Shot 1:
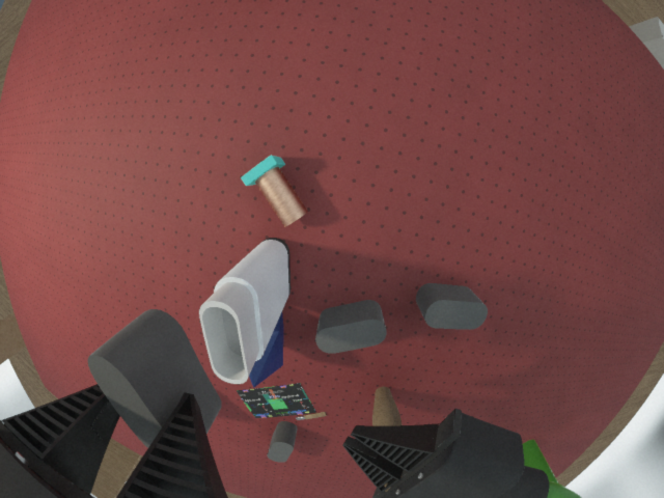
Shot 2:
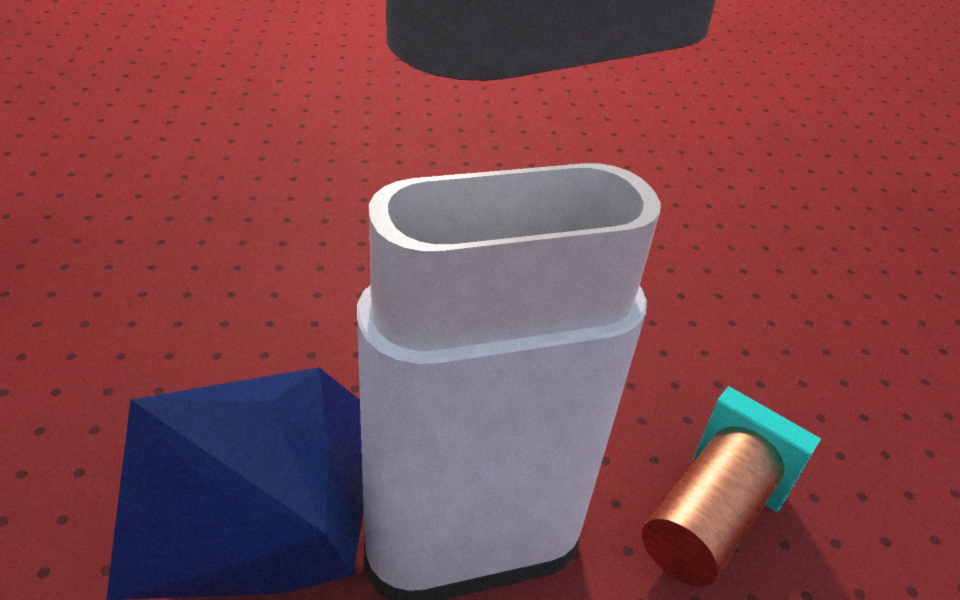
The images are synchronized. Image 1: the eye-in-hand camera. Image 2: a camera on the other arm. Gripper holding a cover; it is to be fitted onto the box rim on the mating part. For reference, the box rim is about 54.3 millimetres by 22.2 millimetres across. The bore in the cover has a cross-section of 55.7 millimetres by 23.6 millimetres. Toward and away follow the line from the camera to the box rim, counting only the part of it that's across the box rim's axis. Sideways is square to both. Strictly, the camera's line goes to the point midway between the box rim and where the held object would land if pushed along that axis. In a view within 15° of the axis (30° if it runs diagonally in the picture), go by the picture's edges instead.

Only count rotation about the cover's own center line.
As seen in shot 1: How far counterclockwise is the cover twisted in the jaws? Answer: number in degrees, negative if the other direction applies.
+13.3
